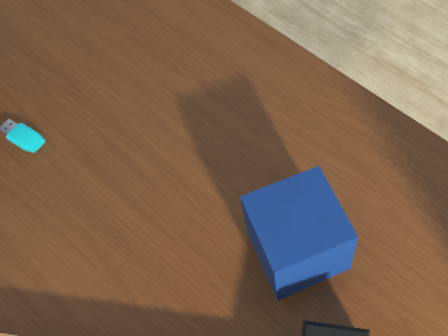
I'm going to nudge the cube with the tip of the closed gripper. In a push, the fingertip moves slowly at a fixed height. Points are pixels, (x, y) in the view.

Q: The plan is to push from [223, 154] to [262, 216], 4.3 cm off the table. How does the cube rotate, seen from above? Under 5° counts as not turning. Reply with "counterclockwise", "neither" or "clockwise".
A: counterclockwise
